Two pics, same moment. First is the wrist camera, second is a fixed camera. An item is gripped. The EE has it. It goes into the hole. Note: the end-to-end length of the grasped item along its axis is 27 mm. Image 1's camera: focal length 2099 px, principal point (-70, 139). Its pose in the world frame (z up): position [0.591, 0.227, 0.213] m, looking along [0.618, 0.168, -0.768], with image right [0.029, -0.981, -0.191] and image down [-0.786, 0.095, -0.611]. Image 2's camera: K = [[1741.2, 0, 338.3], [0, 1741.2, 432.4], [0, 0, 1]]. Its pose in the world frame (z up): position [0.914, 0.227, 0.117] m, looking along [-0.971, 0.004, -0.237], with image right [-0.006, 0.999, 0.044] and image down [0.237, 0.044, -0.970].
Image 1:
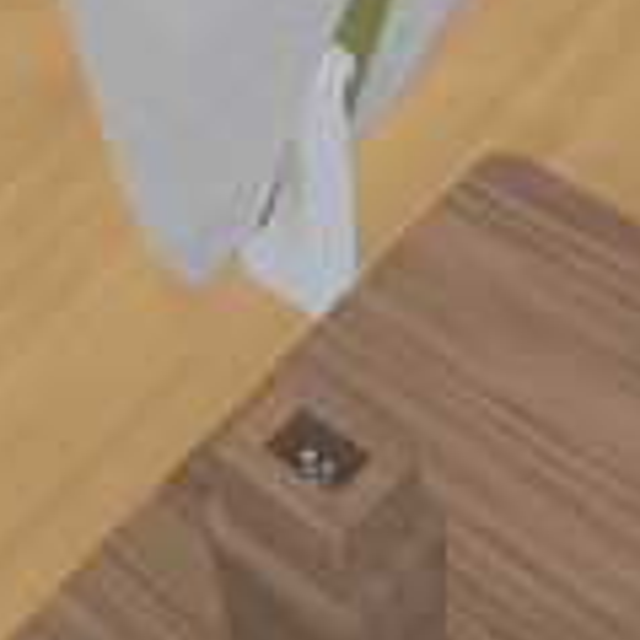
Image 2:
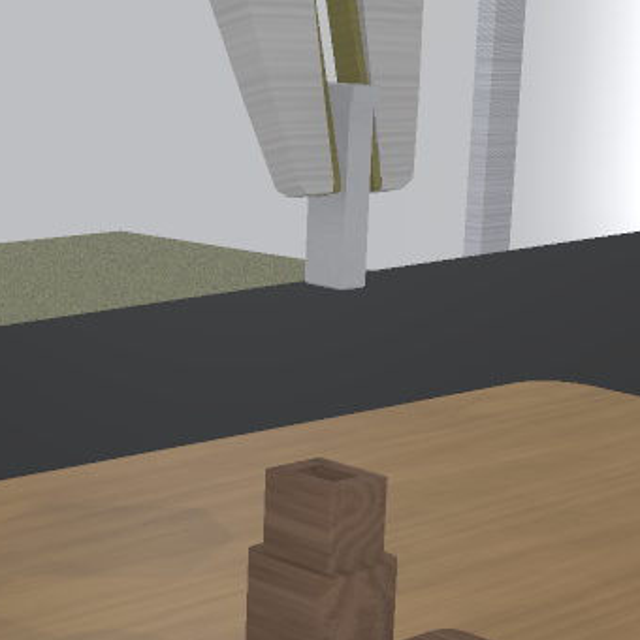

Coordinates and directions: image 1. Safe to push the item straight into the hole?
Yes. It's lined up and straight, so guide it straight in.
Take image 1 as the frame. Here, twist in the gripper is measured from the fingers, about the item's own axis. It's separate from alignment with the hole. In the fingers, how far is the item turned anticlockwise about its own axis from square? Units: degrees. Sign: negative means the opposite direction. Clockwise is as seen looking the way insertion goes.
0
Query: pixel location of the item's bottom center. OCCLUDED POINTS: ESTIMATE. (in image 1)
(299, 278)
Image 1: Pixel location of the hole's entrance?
(317, 452)
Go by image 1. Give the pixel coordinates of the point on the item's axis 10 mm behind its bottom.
(292, 199)
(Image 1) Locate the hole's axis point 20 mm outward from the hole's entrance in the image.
(304, 323)
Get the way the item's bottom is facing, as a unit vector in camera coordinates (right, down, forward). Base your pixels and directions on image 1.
[0.19, 0.61, 0.77]
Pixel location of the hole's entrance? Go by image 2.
(326, 473)
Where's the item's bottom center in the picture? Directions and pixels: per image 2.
(334, 285)
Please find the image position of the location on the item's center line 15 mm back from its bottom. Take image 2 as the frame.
(339, 173)
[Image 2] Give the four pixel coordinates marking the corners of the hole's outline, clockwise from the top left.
(293, 470), (320, 464), (359, 476), (333, 482)
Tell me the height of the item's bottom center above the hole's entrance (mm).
26.2
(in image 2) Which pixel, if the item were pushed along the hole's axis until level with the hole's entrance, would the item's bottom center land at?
(326, 473)
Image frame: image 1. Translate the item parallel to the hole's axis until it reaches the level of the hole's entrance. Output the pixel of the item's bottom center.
(317, 452)
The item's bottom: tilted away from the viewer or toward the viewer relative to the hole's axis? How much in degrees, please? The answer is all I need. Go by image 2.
0°
